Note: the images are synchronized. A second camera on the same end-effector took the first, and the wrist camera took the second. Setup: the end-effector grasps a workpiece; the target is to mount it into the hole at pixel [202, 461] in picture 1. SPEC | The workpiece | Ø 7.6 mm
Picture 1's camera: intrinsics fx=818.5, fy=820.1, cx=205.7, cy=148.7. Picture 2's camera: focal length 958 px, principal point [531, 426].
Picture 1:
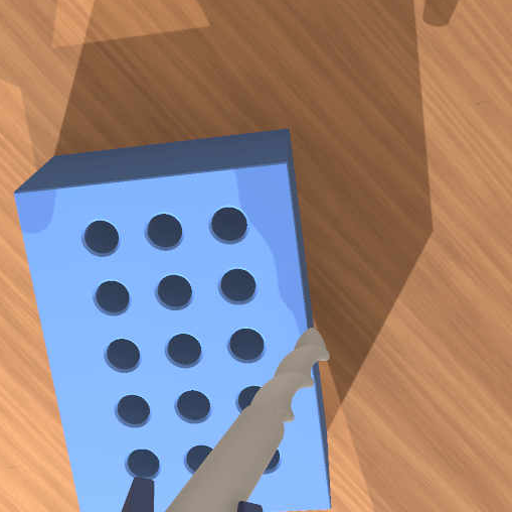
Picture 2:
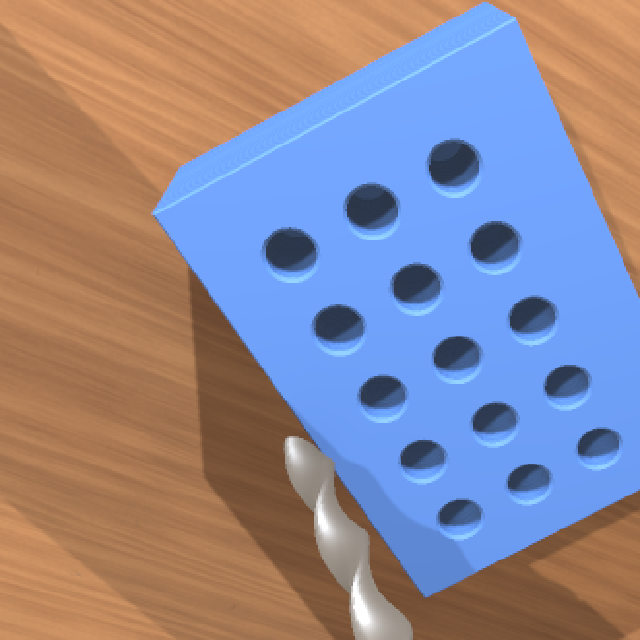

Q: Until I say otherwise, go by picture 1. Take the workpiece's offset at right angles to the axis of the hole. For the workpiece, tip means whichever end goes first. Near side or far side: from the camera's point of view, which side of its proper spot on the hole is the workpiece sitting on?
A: Near side
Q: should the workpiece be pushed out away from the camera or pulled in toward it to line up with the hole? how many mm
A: pushed out away from the camera, 35 mm
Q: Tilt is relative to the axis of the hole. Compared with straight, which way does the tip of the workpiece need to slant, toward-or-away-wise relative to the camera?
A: Toward the camera
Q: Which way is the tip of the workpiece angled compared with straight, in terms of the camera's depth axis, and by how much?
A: Away from the camera, 11.8°
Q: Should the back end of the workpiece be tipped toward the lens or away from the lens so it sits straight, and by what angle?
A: Away from the lens, 11.8°
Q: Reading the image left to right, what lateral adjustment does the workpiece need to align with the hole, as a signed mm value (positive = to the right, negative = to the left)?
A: -24 mm
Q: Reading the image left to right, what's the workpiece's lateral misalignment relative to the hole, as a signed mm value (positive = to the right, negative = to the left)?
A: +24 mm
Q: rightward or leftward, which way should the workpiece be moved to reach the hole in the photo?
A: leftward
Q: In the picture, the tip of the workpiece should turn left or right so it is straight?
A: left
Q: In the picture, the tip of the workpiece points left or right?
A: right
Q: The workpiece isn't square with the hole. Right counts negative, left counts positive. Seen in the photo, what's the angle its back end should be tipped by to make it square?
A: -12.1°
